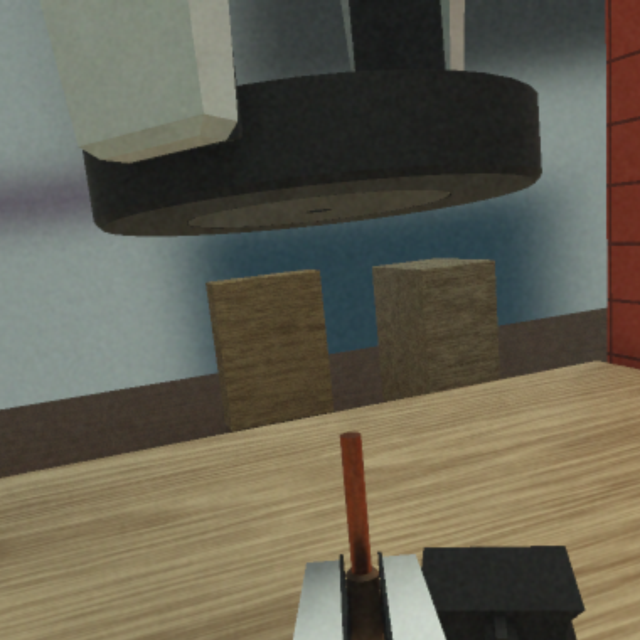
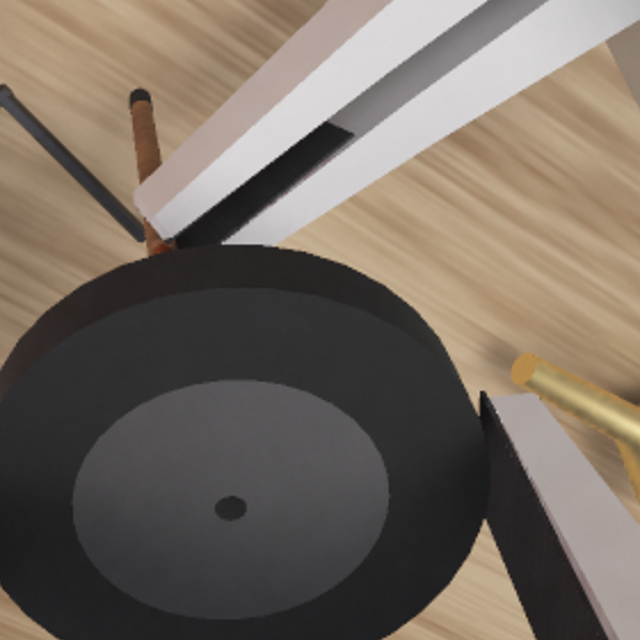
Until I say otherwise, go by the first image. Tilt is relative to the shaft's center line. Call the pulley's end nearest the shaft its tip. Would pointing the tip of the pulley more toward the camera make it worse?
Yes

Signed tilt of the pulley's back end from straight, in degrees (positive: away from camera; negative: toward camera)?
+4.3°

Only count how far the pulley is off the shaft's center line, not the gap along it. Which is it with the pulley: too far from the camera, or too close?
Too close to the camera, 3 mm.

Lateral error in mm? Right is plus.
-2 mm
